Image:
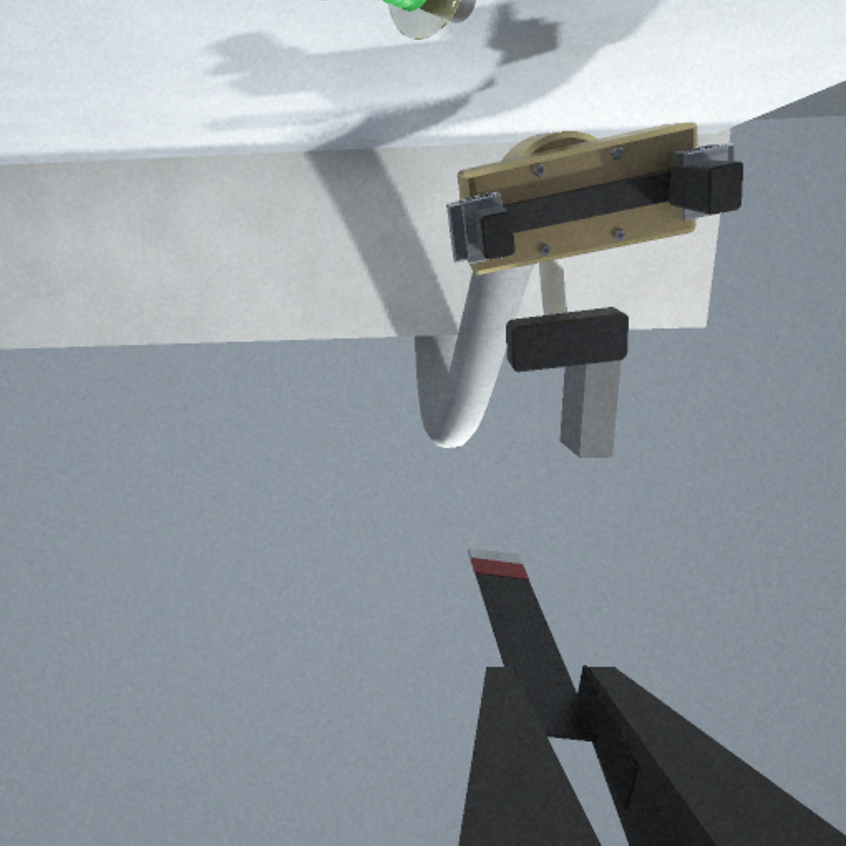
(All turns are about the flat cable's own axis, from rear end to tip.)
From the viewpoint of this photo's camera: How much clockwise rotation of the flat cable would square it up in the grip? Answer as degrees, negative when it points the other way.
-9.0

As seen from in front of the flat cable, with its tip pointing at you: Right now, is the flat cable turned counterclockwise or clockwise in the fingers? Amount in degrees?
counterclockwise, 9.0°

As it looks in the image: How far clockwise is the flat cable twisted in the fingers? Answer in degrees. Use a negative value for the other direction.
9.0
